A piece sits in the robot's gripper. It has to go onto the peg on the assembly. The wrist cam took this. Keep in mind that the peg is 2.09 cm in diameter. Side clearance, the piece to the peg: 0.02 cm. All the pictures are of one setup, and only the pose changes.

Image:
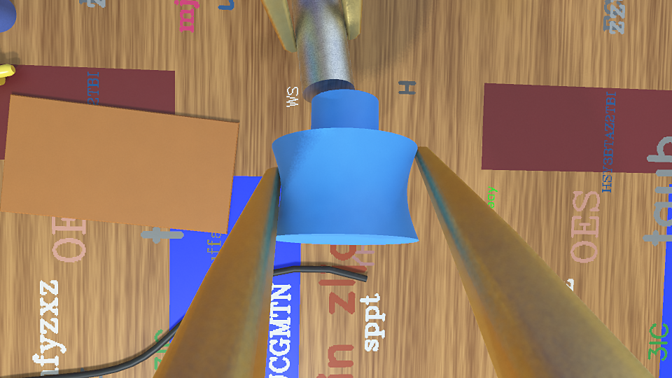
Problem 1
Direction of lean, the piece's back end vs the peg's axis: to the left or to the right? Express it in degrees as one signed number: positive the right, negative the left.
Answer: -8.4
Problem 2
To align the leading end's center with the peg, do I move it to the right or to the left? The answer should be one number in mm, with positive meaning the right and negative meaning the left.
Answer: -5.9
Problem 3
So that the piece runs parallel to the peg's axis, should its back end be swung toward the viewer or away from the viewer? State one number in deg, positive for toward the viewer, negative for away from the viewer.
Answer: 5.6
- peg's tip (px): [328, 92]
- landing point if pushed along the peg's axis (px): [343, 90]

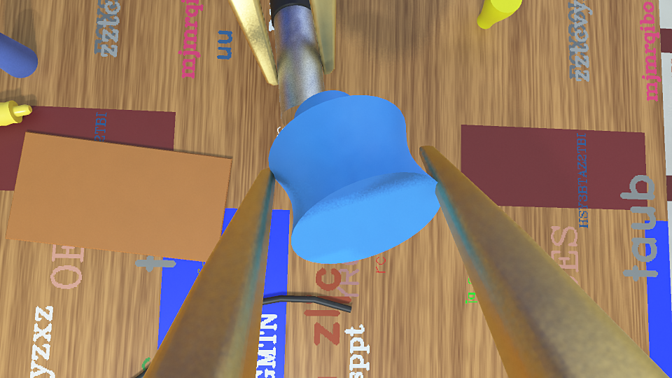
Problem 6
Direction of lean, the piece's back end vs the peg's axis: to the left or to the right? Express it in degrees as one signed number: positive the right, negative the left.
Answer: 10.9
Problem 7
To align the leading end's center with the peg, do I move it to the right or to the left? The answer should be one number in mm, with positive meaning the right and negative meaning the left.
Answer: -8.7
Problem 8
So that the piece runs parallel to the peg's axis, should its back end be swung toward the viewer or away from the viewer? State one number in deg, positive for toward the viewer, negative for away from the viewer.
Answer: -9.4
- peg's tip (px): [304, 118]
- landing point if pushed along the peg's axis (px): [322, 99]

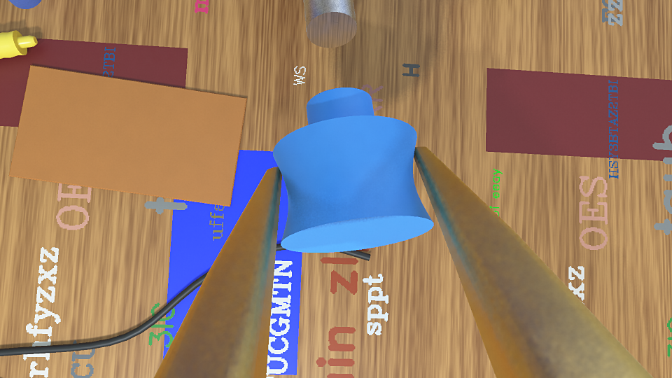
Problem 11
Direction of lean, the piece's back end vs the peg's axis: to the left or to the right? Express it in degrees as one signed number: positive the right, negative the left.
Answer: 0.9
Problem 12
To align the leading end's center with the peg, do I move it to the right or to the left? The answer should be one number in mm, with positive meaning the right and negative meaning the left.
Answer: 0.7
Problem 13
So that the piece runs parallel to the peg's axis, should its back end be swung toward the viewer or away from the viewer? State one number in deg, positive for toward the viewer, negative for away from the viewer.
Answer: 5.9
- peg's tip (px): [331, 30]
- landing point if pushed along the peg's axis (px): [331, 42]

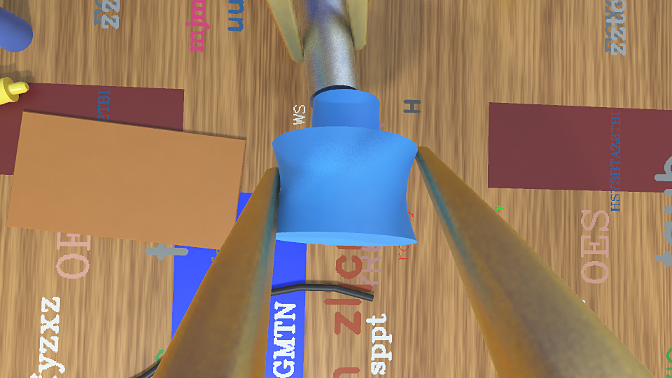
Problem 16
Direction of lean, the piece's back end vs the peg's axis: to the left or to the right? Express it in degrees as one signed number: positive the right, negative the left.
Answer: -9.8
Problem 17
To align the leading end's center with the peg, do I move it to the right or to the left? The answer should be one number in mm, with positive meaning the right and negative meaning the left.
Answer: -4.4
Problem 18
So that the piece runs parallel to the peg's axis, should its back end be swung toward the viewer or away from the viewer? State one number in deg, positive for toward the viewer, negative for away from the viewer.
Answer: 9.3
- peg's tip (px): [335, 99]
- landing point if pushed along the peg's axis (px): [345, 95]

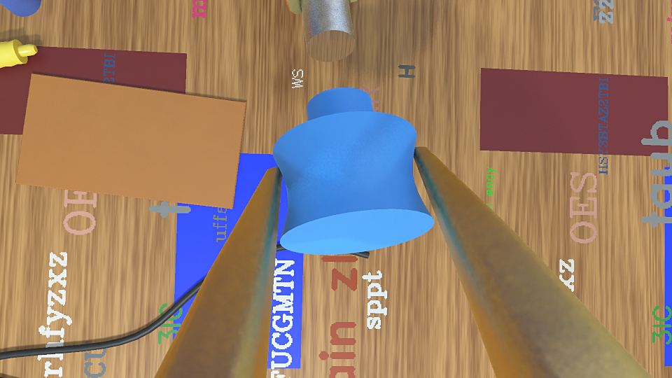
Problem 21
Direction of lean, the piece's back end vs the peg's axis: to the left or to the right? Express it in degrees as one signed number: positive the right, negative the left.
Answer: 0.0
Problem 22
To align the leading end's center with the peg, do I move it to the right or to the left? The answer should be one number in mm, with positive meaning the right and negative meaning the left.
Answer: 0.0
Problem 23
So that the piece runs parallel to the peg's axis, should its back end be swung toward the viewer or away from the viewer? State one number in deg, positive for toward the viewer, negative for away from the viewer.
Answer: 0.0
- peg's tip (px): [330, 46]
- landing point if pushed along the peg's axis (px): [330, 46]

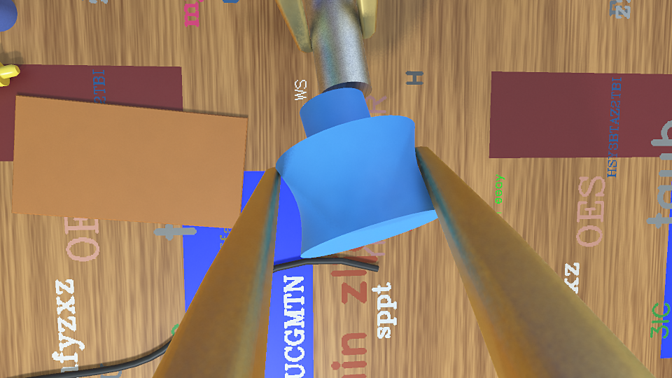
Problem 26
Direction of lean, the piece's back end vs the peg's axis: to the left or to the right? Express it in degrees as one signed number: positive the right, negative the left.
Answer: 8.0
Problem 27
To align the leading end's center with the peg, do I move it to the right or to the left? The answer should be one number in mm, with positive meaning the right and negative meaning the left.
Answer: 6.4
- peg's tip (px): [345, 93]
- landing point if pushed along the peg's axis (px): [330, 96]
